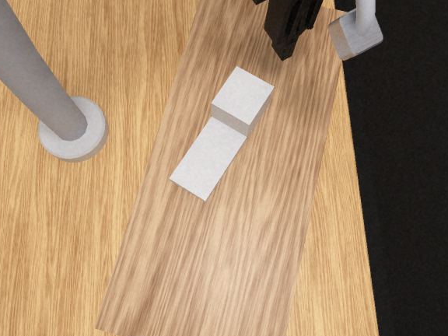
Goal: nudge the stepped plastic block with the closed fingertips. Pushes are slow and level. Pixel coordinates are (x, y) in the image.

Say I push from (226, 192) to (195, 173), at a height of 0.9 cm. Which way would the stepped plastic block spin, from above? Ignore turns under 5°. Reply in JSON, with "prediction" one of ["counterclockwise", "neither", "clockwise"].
{"prediction": "clockwise"}
